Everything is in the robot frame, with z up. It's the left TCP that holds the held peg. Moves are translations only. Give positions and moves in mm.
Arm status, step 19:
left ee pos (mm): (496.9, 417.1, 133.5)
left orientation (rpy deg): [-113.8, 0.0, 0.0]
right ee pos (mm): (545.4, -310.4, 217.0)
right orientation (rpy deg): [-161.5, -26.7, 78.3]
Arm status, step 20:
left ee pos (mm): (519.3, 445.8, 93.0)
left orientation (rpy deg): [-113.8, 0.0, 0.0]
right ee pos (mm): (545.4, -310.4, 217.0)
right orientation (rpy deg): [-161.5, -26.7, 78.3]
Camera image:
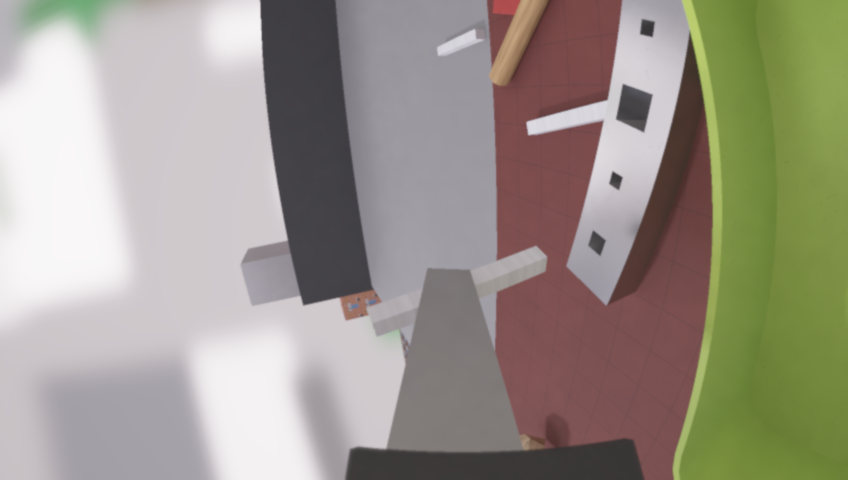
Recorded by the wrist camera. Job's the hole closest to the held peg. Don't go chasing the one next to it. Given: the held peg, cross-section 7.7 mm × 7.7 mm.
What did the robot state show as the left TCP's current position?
(519.3, 445.8, 93.0)

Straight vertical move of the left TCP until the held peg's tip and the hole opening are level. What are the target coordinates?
(519.3, 445.8, 61.0)

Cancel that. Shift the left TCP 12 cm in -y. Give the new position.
(519.3, 325.8, 93.0)

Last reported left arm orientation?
[-113.8, 0.0, 0.0]
